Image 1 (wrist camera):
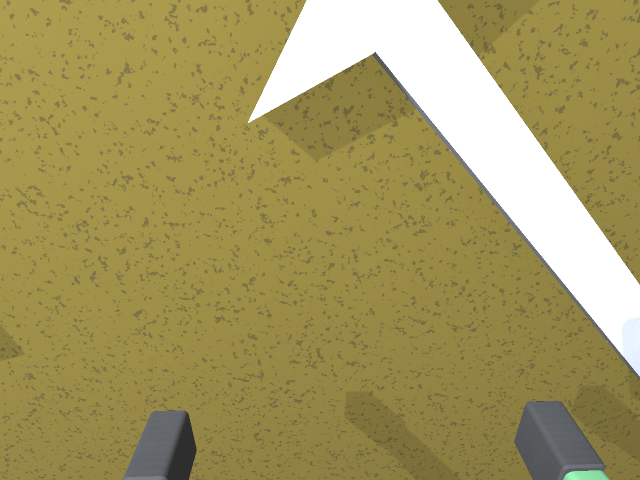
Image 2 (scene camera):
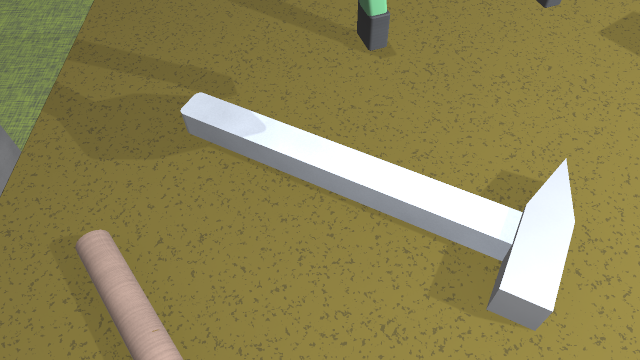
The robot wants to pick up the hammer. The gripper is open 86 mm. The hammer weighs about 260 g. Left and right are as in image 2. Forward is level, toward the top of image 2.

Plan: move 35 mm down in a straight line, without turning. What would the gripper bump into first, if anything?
Nothing
